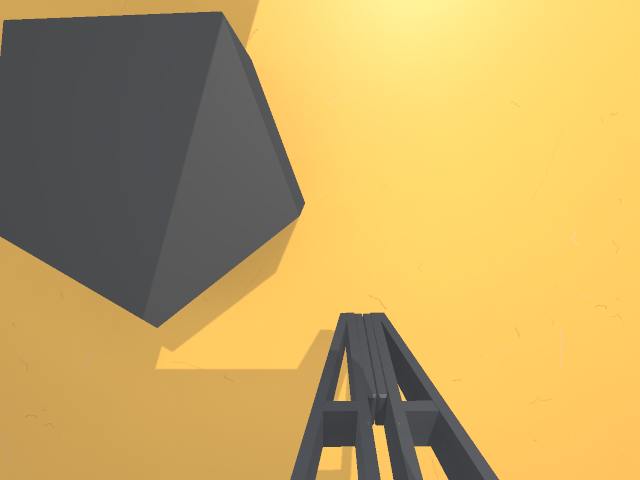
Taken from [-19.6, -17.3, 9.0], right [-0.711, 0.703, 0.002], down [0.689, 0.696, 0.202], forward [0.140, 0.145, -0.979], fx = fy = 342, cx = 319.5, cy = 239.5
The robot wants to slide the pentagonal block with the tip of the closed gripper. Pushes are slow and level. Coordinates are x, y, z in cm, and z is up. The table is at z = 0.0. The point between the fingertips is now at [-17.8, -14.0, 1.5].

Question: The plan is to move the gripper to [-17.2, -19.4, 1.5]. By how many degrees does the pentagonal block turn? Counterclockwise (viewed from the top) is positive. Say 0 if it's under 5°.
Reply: 0

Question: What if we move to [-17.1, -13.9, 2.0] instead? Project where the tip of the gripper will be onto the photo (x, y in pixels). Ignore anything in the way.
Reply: [344, 360]

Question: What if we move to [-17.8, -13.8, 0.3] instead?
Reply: [361, 311]
